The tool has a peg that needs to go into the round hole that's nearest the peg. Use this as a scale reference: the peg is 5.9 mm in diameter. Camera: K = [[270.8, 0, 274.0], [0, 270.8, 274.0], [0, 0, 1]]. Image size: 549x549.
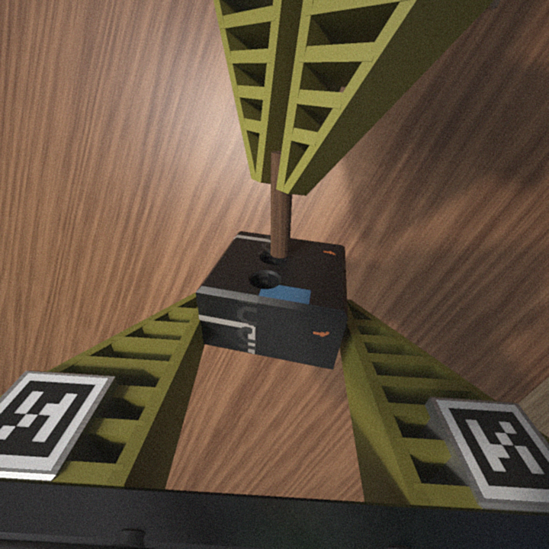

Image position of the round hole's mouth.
(273, 257)
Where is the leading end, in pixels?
(280, 253)
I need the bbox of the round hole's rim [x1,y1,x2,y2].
[261, 250, 286, 263]
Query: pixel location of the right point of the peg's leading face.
(289, 253)
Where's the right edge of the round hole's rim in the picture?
(286, 257)
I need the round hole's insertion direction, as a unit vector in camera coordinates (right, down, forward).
[-0.06, 0.82, 0.57]
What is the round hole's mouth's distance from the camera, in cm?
8.3 cm
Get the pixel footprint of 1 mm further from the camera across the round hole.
1.7
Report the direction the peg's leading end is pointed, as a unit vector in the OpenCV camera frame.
[-0.01, 0.85, 0.53]
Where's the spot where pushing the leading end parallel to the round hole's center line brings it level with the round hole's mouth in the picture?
(279, 254)
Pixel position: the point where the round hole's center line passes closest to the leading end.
(273, 256)
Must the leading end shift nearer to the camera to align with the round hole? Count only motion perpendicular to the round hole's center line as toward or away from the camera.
Yes
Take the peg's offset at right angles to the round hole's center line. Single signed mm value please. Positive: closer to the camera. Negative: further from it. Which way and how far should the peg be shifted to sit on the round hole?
1.8
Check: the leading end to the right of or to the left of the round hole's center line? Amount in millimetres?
Right, 1.8 mm
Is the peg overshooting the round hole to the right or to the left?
right
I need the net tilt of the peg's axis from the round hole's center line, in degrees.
4°
